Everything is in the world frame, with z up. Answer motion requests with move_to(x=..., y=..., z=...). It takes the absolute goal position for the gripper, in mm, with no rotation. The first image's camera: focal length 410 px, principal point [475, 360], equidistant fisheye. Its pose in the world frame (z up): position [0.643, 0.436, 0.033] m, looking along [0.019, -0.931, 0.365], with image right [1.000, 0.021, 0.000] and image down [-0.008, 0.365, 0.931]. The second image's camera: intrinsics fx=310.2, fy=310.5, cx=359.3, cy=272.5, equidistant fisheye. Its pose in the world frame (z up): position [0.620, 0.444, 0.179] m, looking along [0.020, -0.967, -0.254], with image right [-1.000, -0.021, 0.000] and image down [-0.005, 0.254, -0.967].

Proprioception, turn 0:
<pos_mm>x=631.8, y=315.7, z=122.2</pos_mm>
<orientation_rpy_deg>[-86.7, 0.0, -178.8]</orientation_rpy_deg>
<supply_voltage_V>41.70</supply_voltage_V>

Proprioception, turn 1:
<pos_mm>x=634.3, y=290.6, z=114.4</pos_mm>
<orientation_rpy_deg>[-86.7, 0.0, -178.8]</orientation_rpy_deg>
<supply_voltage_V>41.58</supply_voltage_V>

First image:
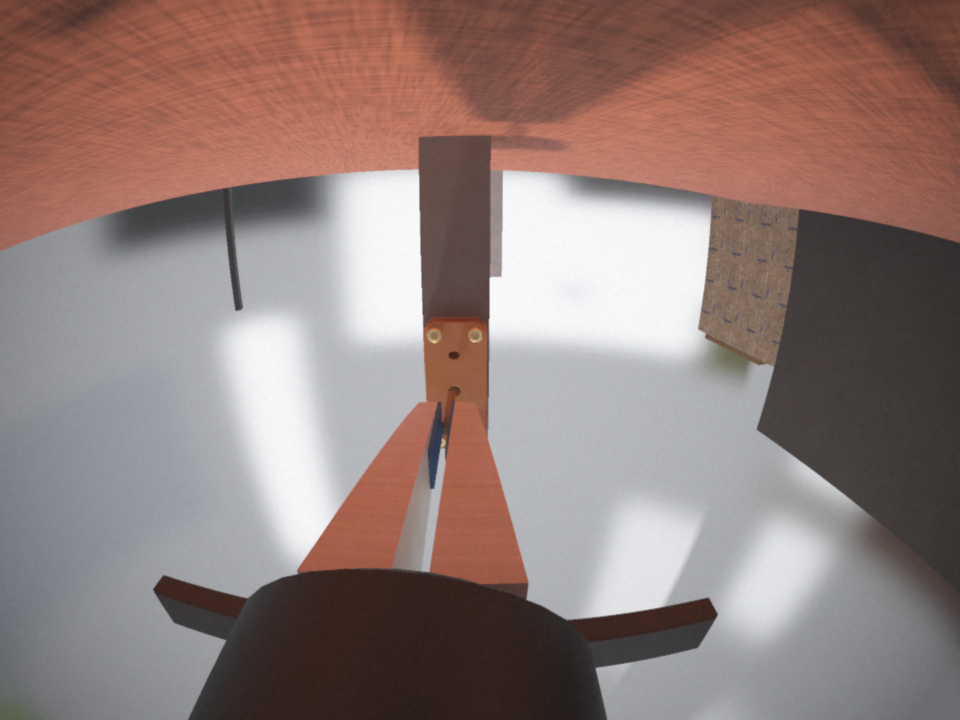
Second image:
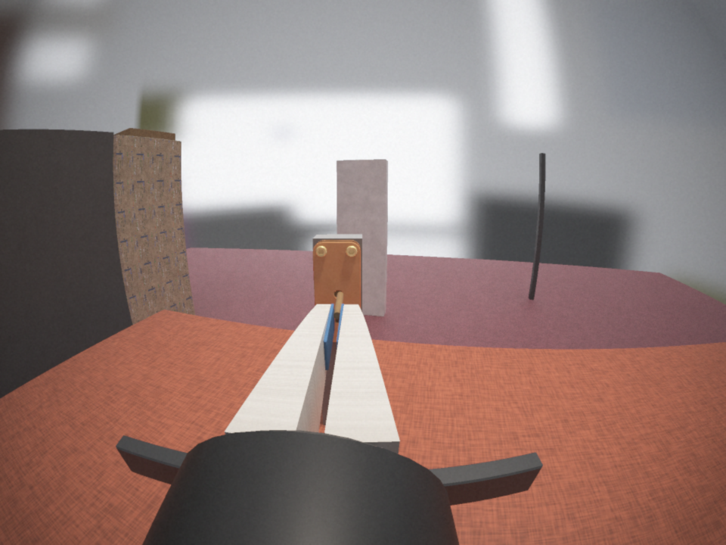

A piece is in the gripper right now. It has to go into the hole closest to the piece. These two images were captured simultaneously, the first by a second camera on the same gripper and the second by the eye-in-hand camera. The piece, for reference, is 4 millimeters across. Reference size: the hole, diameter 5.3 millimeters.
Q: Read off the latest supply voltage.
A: 41.58 V
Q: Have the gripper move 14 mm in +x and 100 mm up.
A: move_to(x=648.3, y=290.6, z=214.4)
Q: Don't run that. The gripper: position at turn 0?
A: x=631.8, y=315.7, z=122.2
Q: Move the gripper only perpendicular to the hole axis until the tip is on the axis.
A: move_to(x=635.7, y=290.6, z=113.8)
